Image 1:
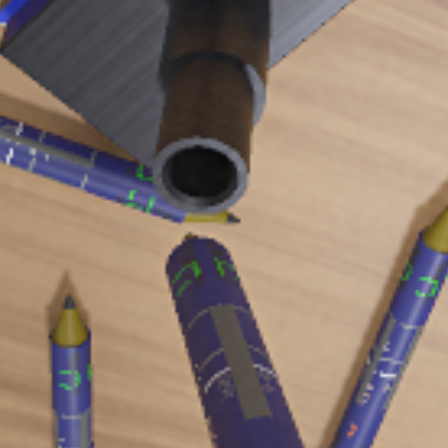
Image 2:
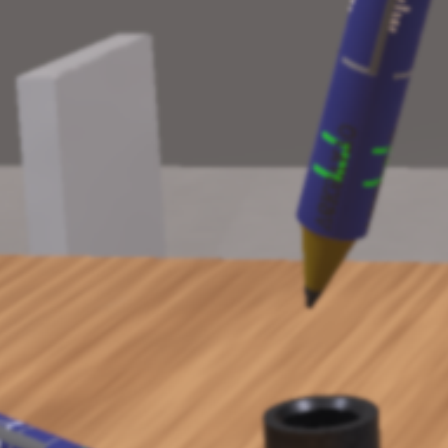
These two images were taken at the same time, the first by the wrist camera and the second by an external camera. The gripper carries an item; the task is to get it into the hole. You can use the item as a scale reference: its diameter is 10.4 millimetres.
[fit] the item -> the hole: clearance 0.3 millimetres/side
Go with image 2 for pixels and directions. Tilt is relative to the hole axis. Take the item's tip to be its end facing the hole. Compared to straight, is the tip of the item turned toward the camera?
No

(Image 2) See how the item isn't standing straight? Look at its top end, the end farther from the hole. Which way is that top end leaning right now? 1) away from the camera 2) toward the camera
2

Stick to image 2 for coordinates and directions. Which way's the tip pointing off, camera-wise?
Away from the camera.

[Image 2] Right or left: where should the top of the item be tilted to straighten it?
left

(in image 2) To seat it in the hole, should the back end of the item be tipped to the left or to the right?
left

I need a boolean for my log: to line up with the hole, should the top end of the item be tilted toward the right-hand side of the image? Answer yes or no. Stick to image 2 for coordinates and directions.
no

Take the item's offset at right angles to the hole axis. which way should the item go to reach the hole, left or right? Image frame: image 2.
right
